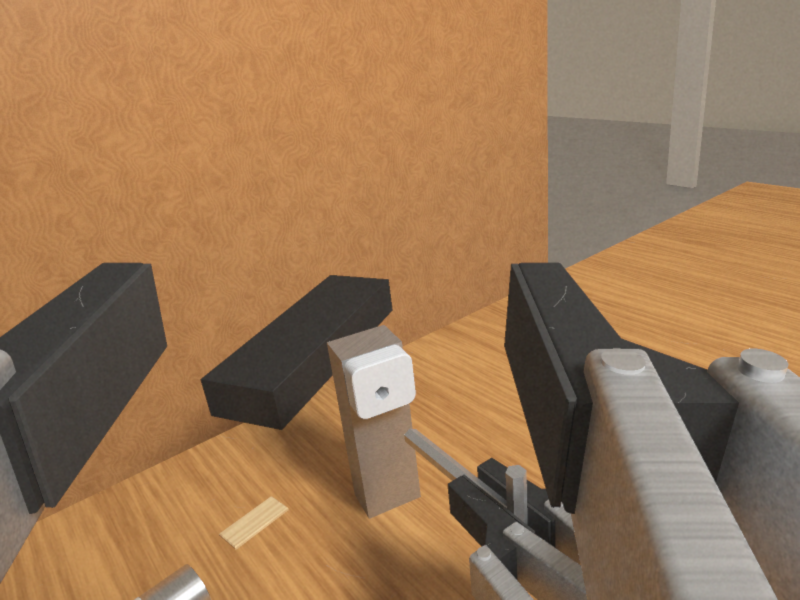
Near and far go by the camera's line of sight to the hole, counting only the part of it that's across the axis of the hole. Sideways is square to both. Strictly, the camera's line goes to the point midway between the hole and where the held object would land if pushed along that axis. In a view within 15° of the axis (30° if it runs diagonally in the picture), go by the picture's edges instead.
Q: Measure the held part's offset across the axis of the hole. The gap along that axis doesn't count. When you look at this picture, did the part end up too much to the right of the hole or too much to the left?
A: left

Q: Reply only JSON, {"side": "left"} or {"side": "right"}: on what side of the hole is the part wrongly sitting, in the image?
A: {"side": "left"}

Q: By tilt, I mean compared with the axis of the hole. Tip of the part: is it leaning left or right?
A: Left.

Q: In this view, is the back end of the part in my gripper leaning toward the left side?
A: No

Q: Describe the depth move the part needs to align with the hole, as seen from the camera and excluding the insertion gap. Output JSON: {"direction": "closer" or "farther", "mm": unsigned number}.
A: {"direction": "closer", "mm": 2}

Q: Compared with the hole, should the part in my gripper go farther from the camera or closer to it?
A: It should go closer to the camera.

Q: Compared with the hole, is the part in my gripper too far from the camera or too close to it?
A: It's too far from the camera.
